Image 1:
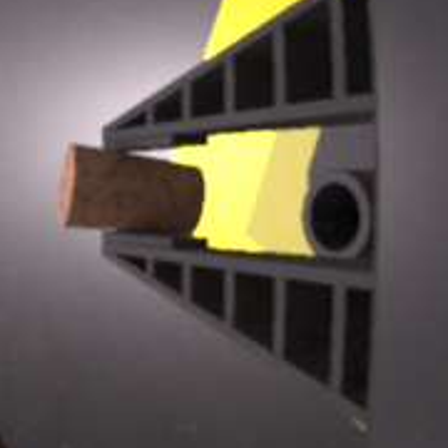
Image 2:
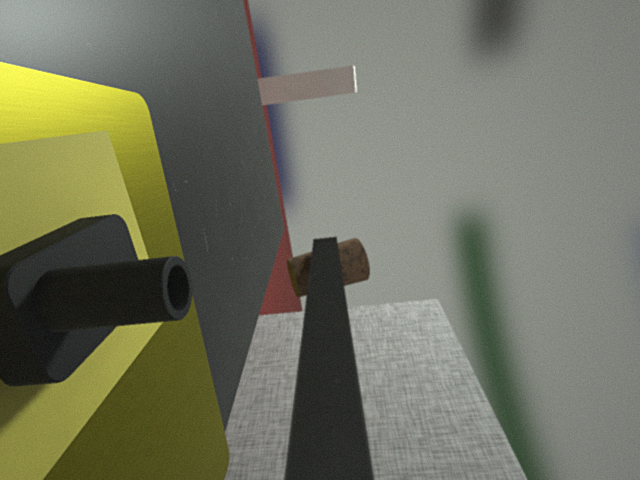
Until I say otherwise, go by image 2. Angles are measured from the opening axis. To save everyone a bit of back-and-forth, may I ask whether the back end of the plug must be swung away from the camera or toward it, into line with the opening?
Toward
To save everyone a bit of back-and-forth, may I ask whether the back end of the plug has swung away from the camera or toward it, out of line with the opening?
Away
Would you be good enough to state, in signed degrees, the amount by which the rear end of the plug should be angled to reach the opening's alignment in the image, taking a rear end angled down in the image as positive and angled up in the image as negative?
+10°
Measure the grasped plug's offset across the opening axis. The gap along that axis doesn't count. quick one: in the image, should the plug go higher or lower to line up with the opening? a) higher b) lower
a
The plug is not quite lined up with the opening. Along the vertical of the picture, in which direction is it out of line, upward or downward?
Downward
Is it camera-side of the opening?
No.
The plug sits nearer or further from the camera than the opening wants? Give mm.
Further, 5.4 mm.
